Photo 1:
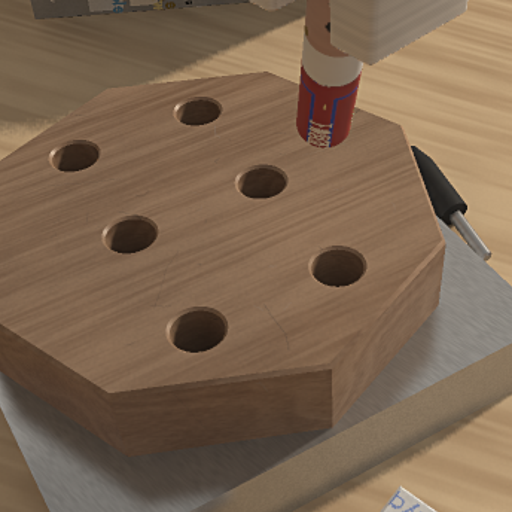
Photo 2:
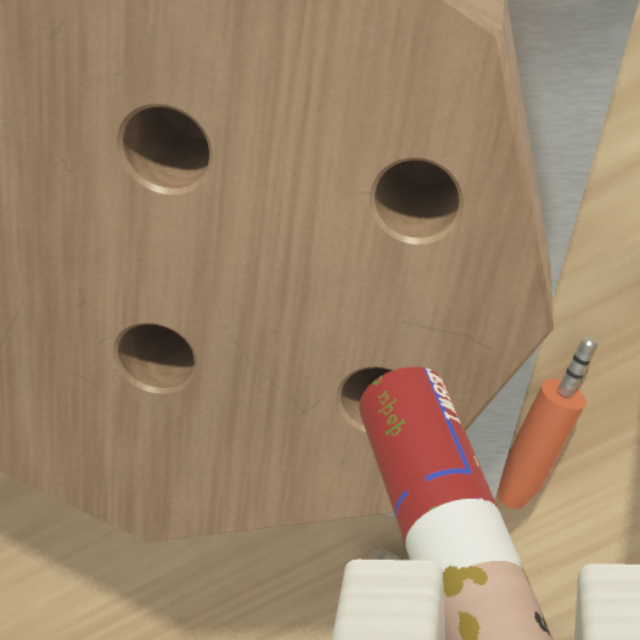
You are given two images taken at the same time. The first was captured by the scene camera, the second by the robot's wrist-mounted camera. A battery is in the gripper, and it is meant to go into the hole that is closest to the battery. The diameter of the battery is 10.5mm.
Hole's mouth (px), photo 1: (337, 265)
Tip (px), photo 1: (323, 124)
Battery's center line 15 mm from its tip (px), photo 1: (329, 78)
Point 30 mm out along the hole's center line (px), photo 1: (336, 161)
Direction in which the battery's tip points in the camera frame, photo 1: [-0.07, 0.29, 0.95]
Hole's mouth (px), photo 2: (416, 201)
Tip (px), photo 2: (402, 397)
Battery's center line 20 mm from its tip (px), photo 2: (453, 530)
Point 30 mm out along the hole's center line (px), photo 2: (397, 307)
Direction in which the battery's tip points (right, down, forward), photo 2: [-0.30, -0.70, 0.65]
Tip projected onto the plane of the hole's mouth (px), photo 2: (427, 232)
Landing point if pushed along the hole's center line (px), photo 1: (326, 279)
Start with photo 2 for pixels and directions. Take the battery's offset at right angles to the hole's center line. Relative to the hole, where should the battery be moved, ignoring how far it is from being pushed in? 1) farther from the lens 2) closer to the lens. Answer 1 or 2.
2
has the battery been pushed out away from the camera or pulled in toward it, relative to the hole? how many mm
pushed out away from the camera, 4.5 mm
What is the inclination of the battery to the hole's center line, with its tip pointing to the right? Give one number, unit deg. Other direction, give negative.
-21.7
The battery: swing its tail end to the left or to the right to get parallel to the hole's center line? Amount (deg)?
21.7° left
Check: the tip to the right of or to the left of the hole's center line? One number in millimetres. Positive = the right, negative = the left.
2.3
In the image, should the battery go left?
Yes
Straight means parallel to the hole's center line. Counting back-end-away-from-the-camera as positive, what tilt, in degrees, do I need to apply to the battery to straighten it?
-8.0 degrees
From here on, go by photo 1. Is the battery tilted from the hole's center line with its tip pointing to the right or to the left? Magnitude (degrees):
5.3° left
